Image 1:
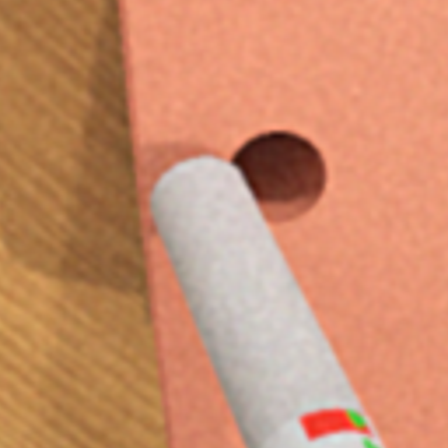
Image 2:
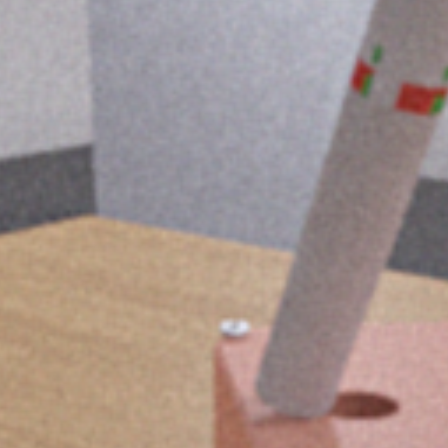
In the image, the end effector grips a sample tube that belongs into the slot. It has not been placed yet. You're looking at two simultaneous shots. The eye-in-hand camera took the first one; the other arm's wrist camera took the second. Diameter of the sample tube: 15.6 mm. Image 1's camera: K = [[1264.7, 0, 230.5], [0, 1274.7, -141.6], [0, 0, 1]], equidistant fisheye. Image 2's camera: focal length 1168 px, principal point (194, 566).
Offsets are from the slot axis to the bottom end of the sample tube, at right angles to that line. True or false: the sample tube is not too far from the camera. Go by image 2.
True
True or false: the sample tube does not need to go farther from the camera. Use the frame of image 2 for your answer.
False
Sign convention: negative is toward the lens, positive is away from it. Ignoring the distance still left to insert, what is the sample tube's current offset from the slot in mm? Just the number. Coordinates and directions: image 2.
-3.6
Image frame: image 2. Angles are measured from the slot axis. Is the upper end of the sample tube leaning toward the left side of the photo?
No
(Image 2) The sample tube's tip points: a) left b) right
a
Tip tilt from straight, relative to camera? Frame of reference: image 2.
10.0° away from the camera.
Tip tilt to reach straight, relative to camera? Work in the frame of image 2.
10.0° toward the camera.
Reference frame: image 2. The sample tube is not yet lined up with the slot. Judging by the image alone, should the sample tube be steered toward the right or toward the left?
Toward the right
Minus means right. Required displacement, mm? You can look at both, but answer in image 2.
-12.6 mm
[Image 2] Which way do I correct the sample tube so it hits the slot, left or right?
right
